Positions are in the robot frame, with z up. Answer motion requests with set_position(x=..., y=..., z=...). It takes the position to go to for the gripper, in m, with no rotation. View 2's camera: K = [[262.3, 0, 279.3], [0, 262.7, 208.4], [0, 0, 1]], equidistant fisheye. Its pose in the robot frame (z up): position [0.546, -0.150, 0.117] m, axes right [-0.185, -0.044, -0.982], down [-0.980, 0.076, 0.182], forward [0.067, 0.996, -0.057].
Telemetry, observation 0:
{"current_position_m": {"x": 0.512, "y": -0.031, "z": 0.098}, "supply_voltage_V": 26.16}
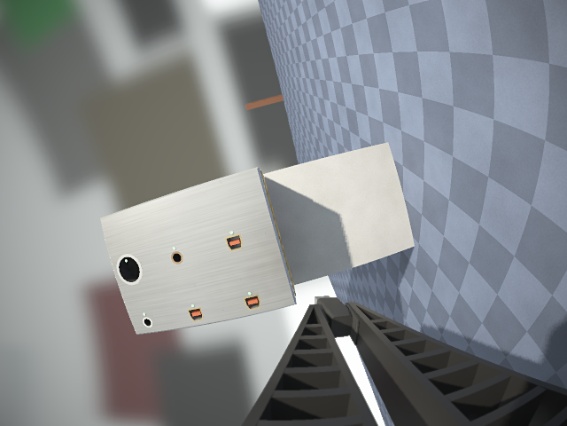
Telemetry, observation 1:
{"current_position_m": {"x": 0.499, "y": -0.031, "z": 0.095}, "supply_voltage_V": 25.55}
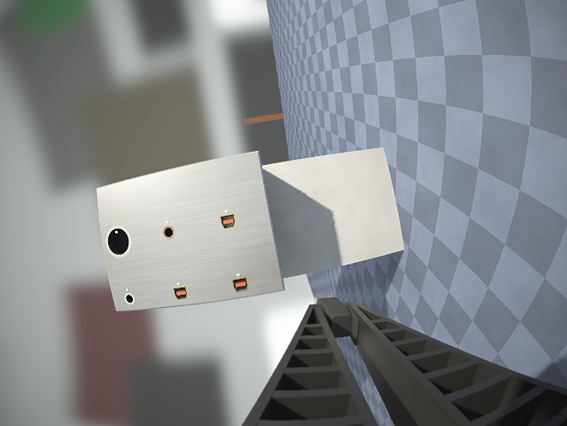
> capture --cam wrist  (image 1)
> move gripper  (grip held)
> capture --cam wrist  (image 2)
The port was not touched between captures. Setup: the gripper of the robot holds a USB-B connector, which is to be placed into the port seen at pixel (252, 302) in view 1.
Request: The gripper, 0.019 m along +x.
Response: set_position(x=0.518, y=-0.031, z=0.095)
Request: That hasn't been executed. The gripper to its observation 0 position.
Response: set_position(x=0.512, y=-0.031, z=0.098)
